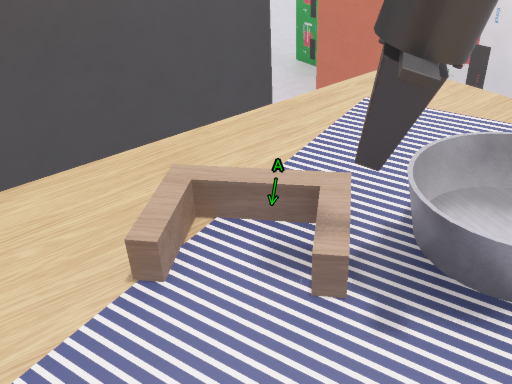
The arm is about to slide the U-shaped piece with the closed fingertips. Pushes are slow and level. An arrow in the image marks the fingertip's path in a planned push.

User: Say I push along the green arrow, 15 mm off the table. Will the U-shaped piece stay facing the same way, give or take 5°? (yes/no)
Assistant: no
